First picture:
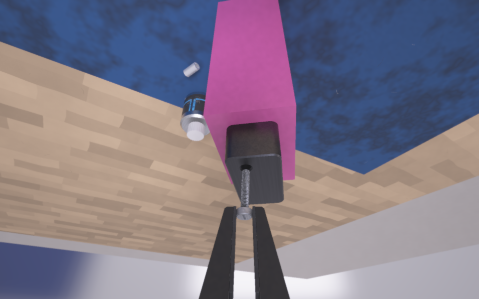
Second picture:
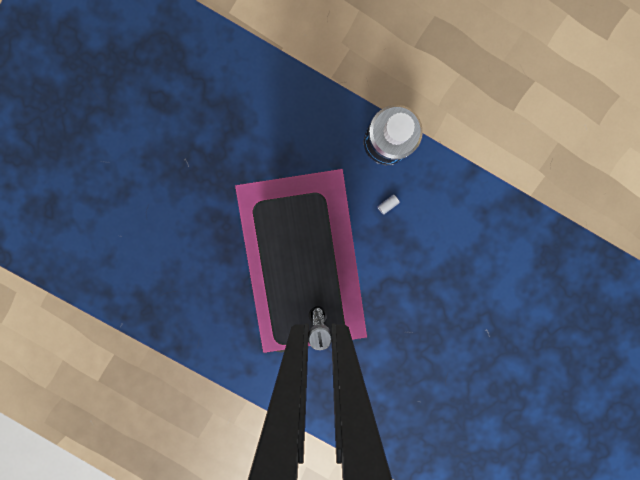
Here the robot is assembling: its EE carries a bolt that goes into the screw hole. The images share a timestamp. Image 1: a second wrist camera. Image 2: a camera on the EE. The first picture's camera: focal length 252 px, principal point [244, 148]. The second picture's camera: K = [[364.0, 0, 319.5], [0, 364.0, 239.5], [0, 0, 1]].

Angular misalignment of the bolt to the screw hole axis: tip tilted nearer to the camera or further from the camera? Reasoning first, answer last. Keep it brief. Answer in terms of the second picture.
Tip at [317, 312]
20 mm back along its center line: [319, 332]
If it were straight, that would be at [317, 329]
The difference has a component of 3.5 px further from the camera
At about 2.94 px/mm, that's 3.5 / 2.94 = 1.2 mm
Its tail end leans asin(1.2 / 20) = 3° that way, so its tip points nearer to the camera
=> Nearer
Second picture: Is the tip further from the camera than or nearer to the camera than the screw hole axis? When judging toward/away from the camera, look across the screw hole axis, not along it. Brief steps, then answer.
The second picture: tip at [317, 312], screw hole at [317, 315]
The first picture: tip at [245, 171], screw hole at [245, 168]
Let g be the gap along the axis, d the offset away from the second picture's camera, and s the offset to the right in the second picture
s ≈ 0.0 mm
In the second picture it looks -1.0 mm out along the axis: 0.28 g + 0.96 d = -1.0
In the first picture it looks 1.7 mm out along the axis: 0.85 g - 0.52 d - 0.02 s = 1.7
Solving: g = 1.2 mm, d = -1.4 mm
=> Nearer
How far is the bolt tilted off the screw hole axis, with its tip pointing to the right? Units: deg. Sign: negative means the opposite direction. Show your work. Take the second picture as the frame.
Tip at [317, 312]
20 mm back along its center line: [319, 332]
If it were straight, that would be at [317, 329]
The difference has a component of 2.2 px to the right
At about 3.0 px/mm, that's 2.2 / 3.0 = 0.7 mm
Its tail end leans asin(0.7 / 20) = 2° that way, so its tip points to the left
=> -2
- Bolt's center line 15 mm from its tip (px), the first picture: [245, 196]
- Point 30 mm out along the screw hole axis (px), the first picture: [246, 224]
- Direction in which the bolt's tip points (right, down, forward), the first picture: [0.04, -0.77, 0.64]
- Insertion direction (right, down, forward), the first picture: [0.00, -0.81, 0.59]
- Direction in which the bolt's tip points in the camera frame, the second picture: [-0.04, -0.13, 0.99]
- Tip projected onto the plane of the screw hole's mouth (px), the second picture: [317, 312]
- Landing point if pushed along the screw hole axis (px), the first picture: [245, 169]
